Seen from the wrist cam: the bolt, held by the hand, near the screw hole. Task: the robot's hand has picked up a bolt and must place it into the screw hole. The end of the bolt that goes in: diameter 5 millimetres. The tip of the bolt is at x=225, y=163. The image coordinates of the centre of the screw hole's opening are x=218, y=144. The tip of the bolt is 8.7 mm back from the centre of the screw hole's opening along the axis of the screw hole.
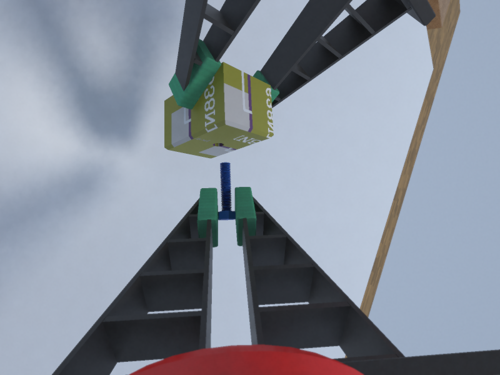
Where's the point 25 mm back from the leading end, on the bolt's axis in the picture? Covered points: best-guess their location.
x=226, y=217
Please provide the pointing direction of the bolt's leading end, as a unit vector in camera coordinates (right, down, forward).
[-0.04, -0.99, 0.15]
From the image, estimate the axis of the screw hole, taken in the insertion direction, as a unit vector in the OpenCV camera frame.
[-0.04, -0.98, 0.17]
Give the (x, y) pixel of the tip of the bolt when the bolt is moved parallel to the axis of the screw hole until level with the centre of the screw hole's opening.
x=224, y=145
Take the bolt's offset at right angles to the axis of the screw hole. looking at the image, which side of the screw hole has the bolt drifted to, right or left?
right
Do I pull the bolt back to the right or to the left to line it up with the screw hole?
left
